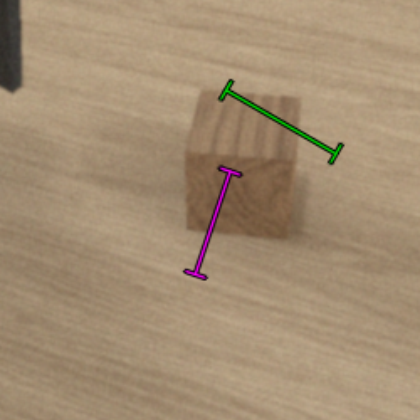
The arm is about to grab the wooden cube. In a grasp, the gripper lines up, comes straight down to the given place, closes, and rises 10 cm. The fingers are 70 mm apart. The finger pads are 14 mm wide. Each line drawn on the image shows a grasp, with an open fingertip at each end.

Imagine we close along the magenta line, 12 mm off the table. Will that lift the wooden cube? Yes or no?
No
